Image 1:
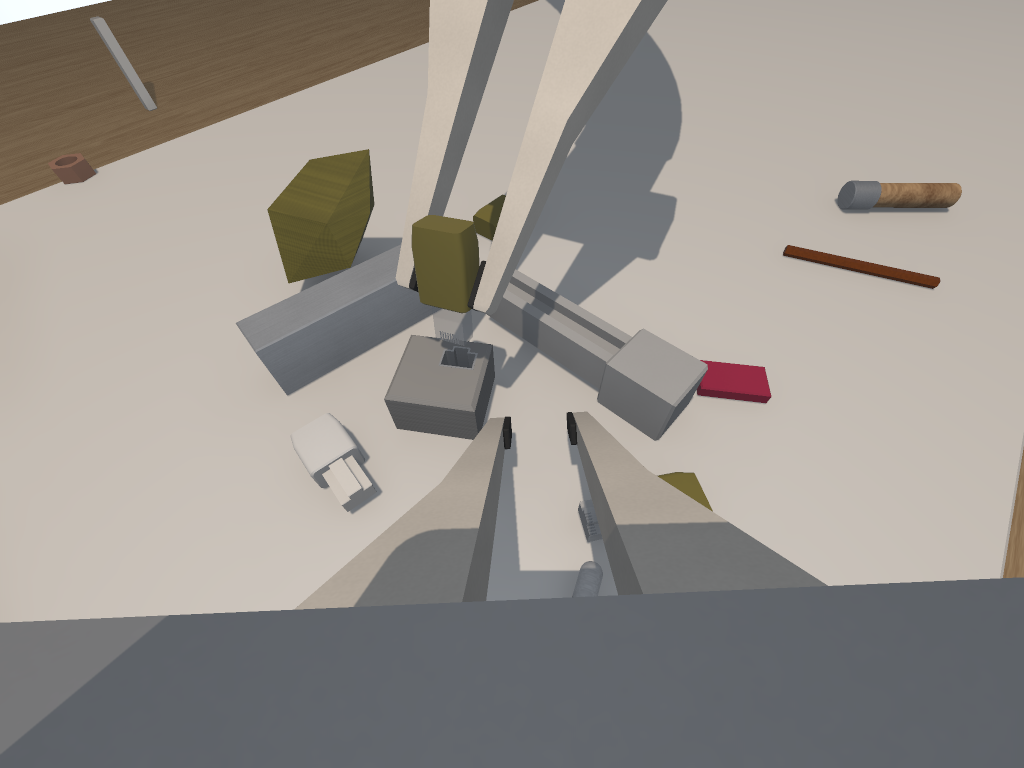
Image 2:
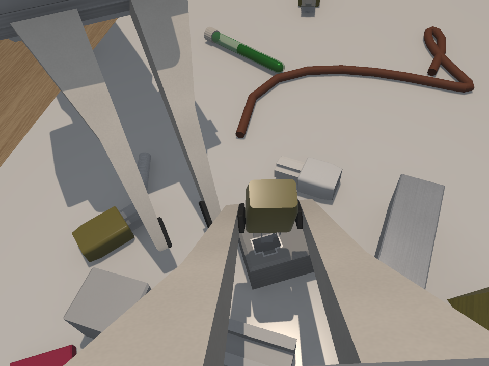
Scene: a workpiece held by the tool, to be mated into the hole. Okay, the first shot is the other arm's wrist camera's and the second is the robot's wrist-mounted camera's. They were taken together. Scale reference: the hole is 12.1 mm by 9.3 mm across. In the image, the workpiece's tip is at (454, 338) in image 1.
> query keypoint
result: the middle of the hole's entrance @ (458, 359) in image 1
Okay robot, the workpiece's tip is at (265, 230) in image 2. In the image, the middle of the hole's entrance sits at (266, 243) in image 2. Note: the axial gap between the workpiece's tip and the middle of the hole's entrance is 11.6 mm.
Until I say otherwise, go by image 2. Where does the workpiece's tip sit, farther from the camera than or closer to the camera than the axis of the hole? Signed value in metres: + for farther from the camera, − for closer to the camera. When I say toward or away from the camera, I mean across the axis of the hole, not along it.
0.000

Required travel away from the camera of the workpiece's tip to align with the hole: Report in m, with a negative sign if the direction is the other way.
0.000

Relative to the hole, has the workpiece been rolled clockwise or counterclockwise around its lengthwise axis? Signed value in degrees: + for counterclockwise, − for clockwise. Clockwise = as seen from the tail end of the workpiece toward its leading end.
-14

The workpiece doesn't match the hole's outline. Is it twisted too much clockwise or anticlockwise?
clockwise

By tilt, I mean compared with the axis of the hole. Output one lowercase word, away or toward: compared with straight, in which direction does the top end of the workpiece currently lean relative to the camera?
toward

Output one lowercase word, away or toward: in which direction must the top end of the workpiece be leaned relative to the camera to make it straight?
away

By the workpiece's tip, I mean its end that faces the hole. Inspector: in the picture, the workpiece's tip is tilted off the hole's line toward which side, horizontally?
Left
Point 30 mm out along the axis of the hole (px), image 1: (447, 299)
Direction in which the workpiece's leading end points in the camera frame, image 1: [0.00, 0.75, 0.66]
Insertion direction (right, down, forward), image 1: [0.02, 0.59, 0.81]
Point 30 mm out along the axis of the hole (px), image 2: (264, 207)
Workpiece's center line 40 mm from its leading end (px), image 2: (272, 194)
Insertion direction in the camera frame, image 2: [0.07, 0.60, 0.79]
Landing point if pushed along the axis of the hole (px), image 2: (266, 243)
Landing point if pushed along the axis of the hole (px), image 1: (458, 359)
